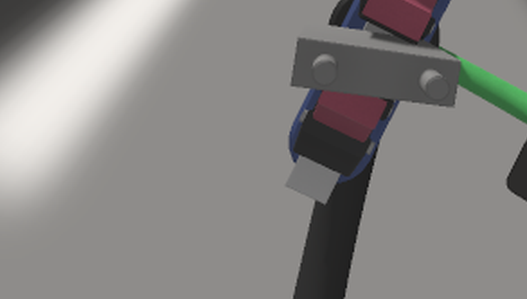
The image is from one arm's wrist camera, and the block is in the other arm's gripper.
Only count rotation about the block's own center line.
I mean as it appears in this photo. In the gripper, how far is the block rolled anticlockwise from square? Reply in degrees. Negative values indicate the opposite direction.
17
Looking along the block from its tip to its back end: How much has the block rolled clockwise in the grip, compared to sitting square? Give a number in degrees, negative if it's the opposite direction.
-17
